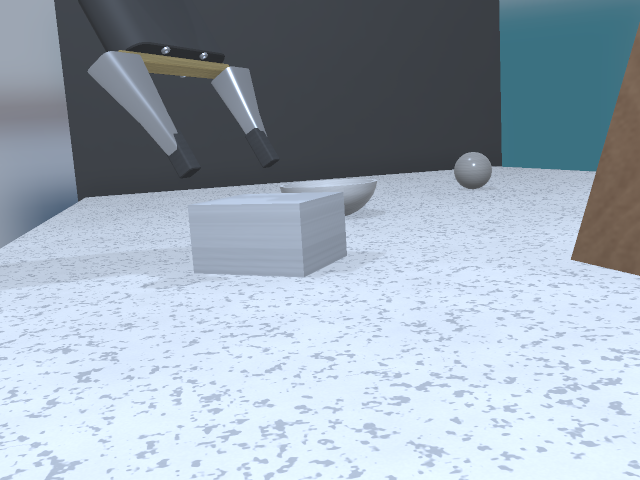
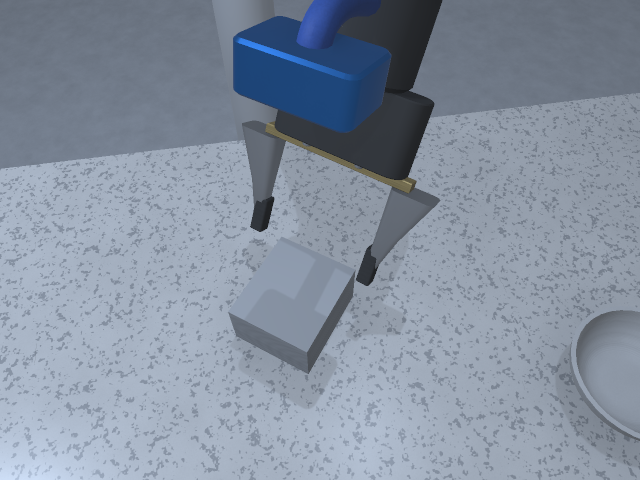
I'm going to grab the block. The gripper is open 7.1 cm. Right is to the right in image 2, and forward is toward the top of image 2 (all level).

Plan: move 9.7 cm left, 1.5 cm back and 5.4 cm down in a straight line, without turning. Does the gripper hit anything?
Yes
